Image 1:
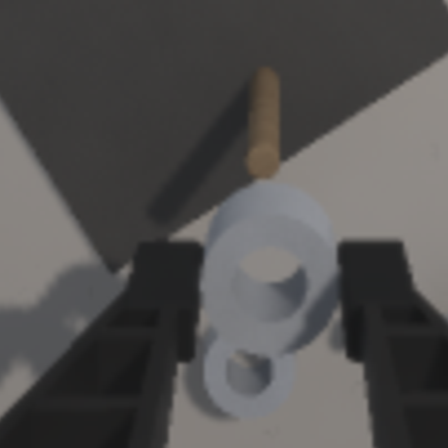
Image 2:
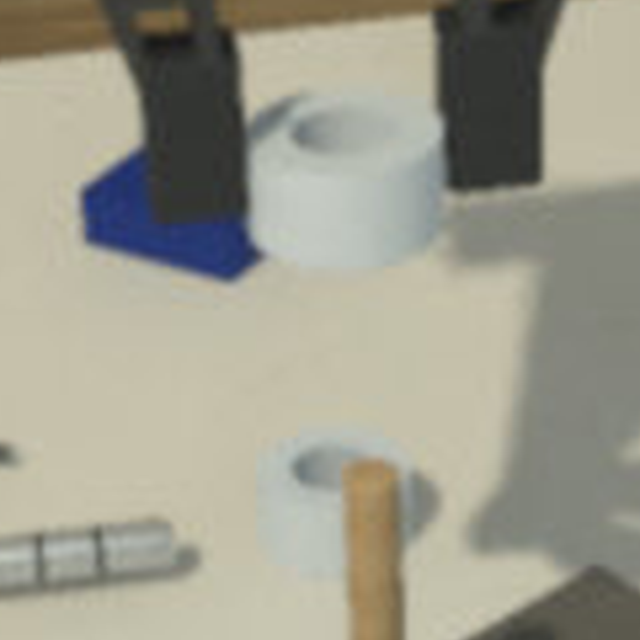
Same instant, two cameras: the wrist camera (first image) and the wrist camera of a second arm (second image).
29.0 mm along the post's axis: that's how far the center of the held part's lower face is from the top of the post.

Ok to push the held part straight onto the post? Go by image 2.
Yes. It's lined up and straight, so push it straight on.
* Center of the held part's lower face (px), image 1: (270, 247)
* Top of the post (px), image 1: (263, 163)
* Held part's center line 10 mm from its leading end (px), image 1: (270, 282)
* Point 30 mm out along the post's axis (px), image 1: (261, 245)
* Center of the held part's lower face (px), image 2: (347, 225)
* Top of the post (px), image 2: (371, 470)
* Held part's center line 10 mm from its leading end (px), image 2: (343, 136)
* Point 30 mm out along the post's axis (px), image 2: (360, 219)
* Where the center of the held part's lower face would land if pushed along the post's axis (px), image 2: (357, 467)
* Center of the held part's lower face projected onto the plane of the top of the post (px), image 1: (270, 168)
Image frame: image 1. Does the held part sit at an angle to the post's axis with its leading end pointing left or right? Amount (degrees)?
0°
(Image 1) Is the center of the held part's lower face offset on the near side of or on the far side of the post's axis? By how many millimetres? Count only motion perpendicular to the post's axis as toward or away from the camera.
Far side, 0.9 mm
